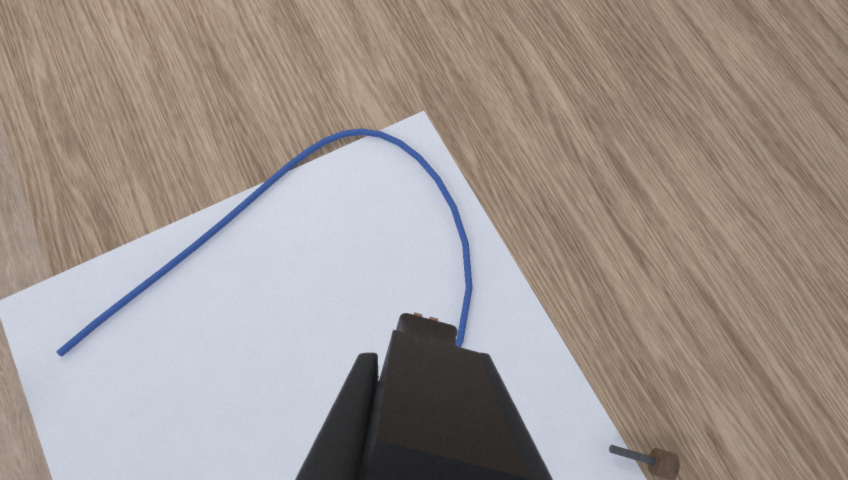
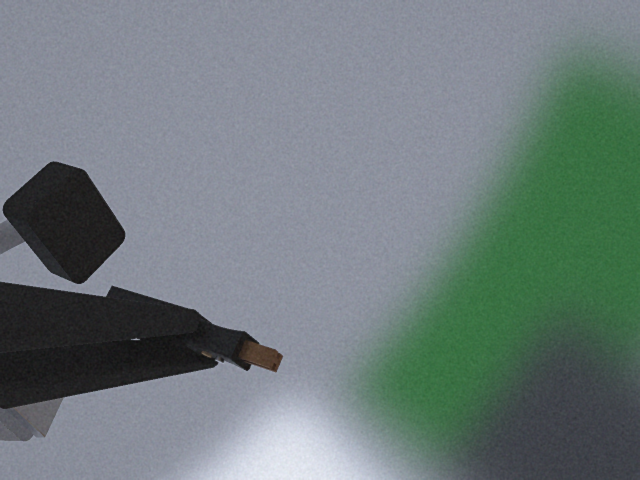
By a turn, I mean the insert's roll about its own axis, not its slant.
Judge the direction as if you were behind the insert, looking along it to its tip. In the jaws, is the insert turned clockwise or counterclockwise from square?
Clockwise
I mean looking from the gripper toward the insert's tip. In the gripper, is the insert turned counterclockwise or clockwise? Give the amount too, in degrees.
Clockwise, 15°
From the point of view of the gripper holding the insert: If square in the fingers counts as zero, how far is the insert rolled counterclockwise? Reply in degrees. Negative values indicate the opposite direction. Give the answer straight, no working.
-15
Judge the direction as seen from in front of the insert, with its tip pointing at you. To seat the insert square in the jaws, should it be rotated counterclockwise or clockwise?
Clockwise
